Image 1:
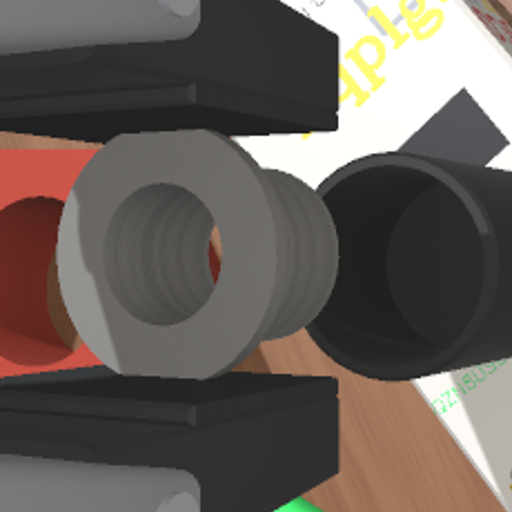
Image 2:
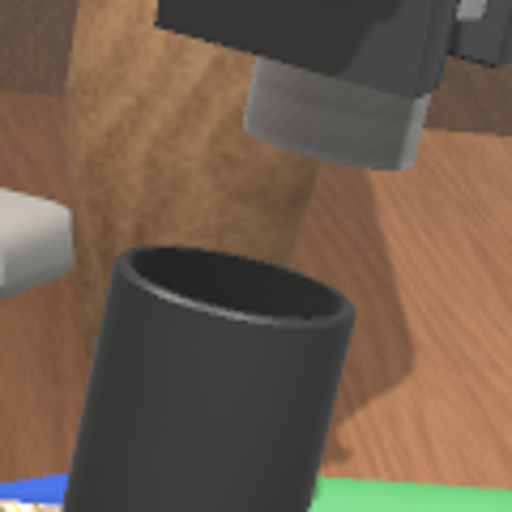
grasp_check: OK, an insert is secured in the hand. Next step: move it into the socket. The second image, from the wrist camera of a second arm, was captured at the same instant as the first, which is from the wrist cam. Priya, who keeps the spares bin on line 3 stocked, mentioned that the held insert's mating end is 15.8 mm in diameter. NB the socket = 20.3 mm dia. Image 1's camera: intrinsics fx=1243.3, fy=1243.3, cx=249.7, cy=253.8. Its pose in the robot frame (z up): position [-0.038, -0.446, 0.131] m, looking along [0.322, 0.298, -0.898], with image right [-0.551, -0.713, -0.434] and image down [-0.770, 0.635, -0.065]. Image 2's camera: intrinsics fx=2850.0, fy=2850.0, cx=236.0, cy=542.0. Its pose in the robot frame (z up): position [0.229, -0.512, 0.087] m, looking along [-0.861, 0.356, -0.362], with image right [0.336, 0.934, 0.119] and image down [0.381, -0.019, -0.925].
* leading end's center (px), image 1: [261, 254]
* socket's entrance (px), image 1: [387, 266]
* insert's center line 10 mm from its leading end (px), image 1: [202, 254]
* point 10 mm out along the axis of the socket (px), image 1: [343, 267]
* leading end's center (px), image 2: [328, 144]
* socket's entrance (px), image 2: [236, 282]
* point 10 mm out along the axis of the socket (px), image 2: [259, 178]
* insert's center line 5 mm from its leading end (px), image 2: [340, 90]
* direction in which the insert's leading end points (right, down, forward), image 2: [-0.21, 0.92, 0.32]
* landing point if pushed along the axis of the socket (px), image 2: [291, 302]
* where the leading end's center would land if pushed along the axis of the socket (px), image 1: [334, 254]
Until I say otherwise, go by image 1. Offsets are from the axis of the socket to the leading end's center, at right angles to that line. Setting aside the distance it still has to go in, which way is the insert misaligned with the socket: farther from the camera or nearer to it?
Farther
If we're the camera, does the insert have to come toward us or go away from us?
toward us
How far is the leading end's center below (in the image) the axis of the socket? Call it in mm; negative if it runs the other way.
-1.3
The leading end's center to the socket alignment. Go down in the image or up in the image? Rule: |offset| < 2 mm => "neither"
neither
